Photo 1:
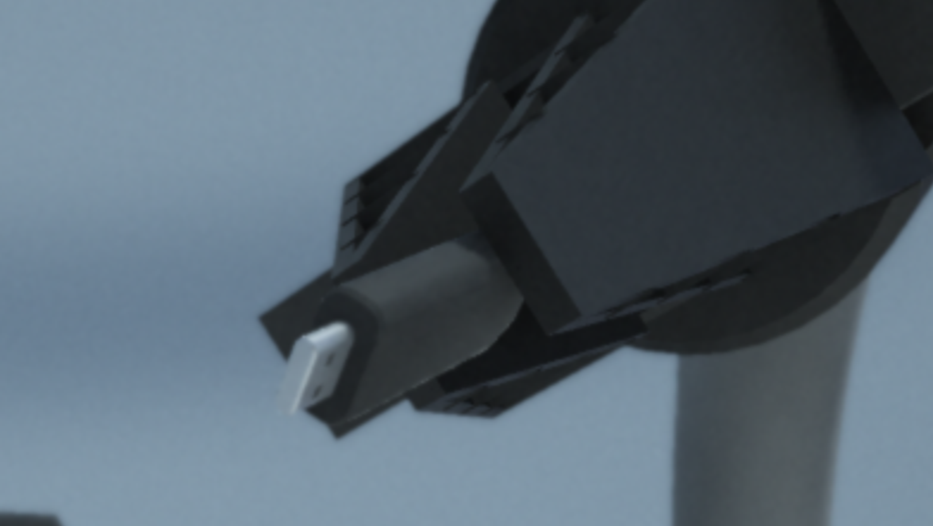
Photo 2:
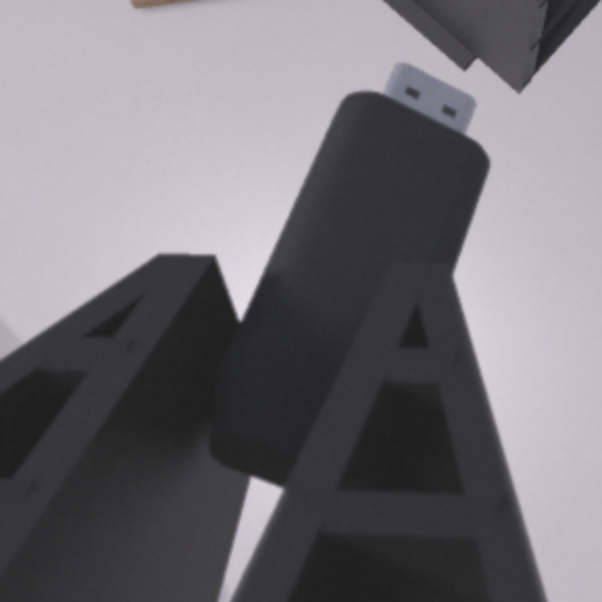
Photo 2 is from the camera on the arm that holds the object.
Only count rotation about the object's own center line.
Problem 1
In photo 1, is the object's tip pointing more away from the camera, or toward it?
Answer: Toward
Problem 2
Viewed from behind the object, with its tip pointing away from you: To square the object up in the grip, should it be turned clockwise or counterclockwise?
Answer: Counterclockwise
